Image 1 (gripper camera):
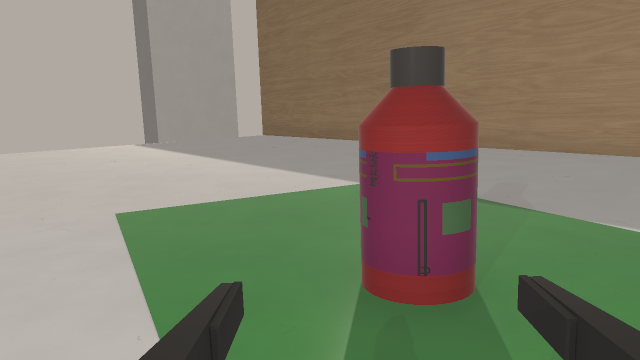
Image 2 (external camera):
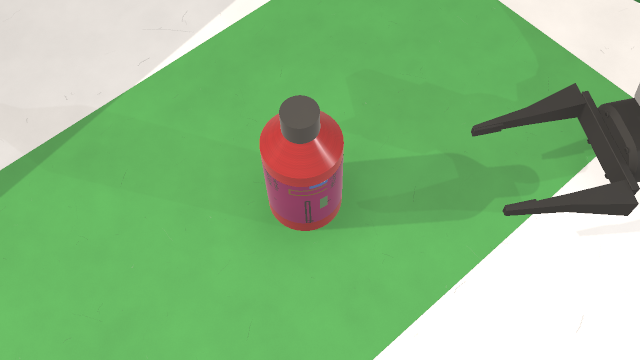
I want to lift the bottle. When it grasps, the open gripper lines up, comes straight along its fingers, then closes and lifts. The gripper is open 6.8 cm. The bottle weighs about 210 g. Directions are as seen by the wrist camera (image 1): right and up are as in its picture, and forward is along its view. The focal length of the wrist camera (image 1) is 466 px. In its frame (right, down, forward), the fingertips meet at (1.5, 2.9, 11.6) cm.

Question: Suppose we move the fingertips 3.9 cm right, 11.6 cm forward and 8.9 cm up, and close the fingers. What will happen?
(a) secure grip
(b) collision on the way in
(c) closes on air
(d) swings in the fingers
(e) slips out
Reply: e
